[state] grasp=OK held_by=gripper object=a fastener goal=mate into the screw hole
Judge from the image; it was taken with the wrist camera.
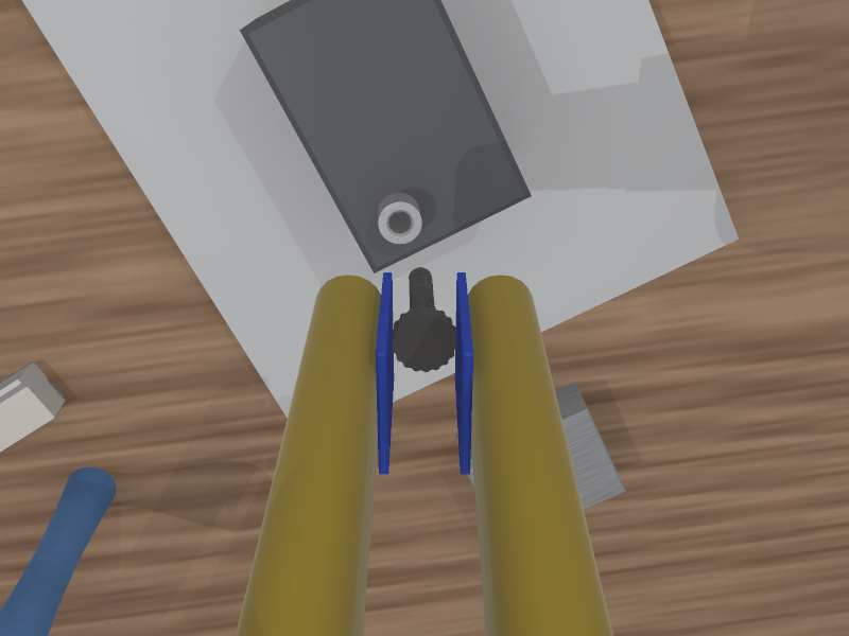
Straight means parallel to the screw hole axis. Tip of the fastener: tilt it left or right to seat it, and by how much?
Left by 2.2°
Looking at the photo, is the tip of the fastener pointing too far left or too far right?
It's pointing too far right.
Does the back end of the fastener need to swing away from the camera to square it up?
No
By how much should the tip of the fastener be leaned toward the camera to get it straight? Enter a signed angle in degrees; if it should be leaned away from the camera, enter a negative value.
-4.2°
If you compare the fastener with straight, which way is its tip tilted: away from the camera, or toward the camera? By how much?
Toward the camera, 4.2 degrees
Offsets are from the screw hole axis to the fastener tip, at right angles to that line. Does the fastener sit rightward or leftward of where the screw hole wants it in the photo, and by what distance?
Rightward, 2.7 mm
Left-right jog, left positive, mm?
2.7 mm
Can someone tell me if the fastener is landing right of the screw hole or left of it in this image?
It's landing right of it.
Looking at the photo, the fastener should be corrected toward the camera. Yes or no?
Yes
